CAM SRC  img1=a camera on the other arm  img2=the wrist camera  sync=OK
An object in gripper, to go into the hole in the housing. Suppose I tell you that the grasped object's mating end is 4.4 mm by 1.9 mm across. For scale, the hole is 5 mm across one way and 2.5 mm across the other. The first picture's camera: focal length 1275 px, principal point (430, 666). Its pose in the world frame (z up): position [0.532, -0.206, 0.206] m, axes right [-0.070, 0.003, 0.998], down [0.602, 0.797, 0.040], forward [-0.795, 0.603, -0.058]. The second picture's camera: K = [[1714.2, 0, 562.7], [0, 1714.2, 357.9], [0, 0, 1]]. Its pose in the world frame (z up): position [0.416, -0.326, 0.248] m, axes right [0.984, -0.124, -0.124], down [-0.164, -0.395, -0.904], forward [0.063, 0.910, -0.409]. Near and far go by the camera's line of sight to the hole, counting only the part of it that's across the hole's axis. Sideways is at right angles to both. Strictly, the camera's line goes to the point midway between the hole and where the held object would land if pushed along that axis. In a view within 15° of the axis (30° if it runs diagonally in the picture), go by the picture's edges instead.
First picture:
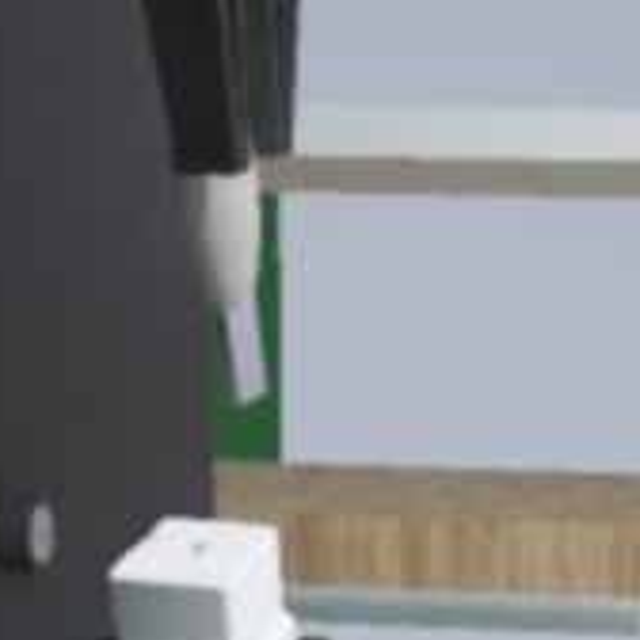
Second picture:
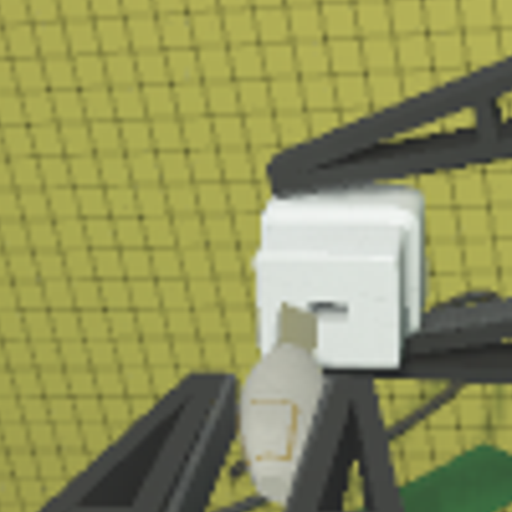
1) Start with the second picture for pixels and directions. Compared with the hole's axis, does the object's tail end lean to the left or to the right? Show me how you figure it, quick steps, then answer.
Tip at (297, 315)
30 mm back along its center line: (283, 446)
If it were straight, that would be at (250, 438)
The difference has a component of 33.9 px to the right
At about 10.32 px/mm, that's 33.9 / 10.32 = 3.3 mm
Its tail end leans asin(3.3 / 30) = 6° that way, so its tip points to the left
=> Right

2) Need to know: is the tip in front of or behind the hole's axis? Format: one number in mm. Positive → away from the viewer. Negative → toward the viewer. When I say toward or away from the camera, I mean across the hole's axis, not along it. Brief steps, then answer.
The second picture: tip at (297, 315), hole at (327, 312)
The first picture: tip at (247, 397), hole at (194, 549)
Let g be the gap along the axis, d the offset away from the second picture's camera, and s the offset to the right in the second picture
s ≈ -3.3 mm
In the second picture it looks 1.4 mm out along the axis: 0.43 g + 0.91 d + 0.02 s = 1.4
In the first picture it looks 16.6 mm out along the axis: 0.92 g + 0.27 d - 0.28 s = 16.6
Solving: g = 19.2 mm, d = -7.5 mm
=> -7.5
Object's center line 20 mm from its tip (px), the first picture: (221, 218)
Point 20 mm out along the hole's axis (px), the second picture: (303, 382)
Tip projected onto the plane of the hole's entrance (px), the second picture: (321, 252)
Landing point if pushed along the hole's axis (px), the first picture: (259, 553)
